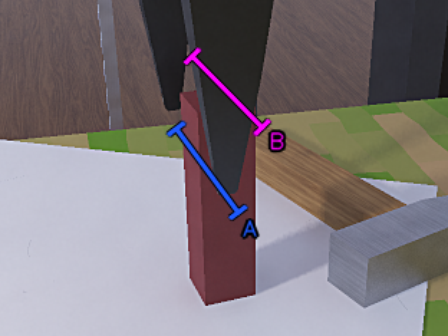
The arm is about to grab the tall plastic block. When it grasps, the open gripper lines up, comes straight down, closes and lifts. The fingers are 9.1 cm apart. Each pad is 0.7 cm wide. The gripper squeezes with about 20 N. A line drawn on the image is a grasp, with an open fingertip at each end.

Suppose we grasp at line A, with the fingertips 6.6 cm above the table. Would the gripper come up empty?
No.
